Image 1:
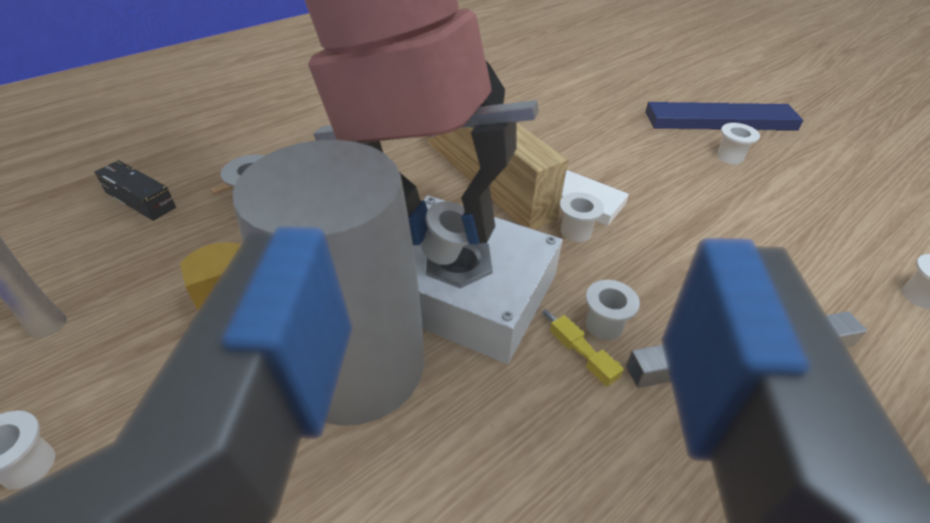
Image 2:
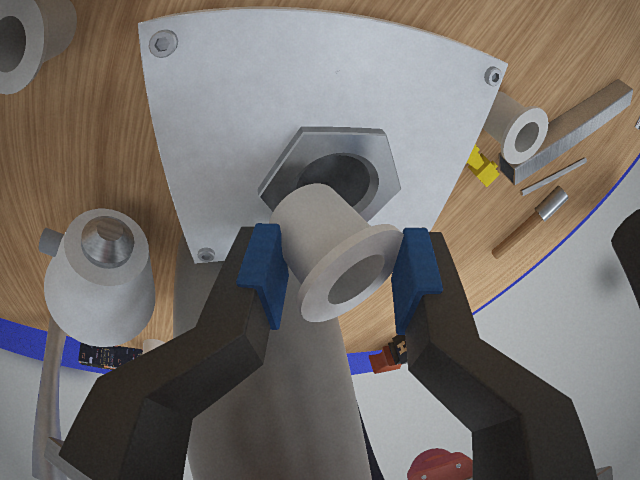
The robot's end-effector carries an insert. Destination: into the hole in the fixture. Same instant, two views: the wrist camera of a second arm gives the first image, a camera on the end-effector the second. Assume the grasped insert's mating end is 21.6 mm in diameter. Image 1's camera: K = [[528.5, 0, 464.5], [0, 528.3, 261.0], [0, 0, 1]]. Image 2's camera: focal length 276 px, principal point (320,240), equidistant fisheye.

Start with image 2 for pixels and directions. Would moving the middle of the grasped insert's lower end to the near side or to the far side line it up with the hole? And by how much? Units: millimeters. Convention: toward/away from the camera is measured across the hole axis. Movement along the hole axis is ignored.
0 mm

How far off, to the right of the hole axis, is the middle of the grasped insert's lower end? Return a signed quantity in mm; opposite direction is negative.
-10

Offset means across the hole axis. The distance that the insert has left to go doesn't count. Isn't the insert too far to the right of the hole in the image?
No
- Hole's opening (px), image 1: (458,256)
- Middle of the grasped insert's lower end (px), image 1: (439,249)
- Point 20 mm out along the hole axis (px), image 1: (458,230)
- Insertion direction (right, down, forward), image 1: [-0.02, 0.72, 0.69]
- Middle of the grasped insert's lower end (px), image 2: (304,217)
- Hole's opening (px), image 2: (335,192)
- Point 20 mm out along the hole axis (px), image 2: (357,246)
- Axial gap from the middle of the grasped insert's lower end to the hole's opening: 5 mm
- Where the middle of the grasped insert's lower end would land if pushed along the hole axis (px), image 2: (301,205)
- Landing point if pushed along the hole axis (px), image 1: (440,255)

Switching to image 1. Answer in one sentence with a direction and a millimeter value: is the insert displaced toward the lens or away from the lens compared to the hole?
It is displaced 1 mm away from the lens.

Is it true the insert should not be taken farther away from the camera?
Yes
